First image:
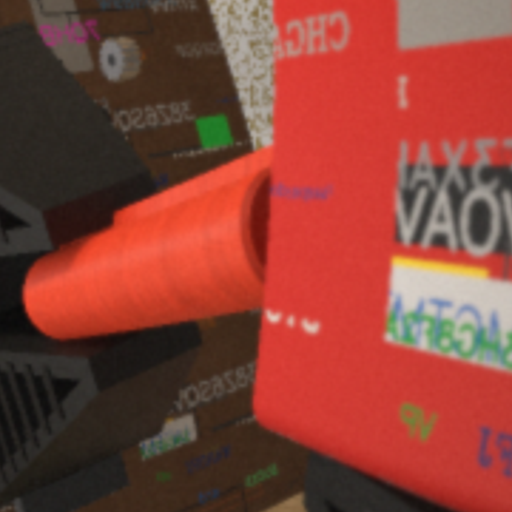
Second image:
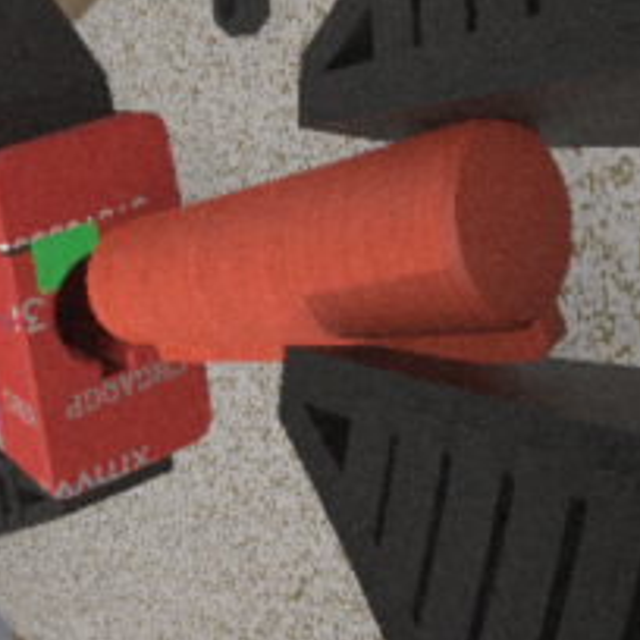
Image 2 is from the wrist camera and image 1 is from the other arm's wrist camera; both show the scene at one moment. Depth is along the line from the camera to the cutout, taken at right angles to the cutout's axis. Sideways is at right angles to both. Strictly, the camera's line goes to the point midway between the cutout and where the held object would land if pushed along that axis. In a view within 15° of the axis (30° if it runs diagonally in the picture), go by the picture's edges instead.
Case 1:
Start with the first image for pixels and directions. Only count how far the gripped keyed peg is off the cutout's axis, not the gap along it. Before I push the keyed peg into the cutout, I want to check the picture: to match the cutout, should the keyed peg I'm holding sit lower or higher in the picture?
higher

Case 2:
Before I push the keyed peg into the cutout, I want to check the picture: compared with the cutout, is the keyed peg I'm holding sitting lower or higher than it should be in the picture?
lower

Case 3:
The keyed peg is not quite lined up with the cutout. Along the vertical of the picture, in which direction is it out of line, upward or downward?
Downward

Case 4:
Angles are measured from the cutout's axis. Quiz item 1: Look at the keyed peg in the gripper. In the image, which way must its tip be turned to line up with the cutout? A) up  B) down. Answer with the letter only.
B

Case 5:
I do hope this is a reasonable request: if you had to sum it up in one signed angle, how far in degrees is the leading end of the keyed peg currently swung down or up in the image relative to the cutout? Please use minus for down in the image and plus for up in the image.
+15°

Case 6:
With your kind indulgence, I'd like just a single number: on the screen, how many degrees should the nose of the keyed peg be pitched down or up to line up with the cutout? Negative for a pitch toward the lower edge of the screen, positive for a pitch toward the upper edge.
-15°
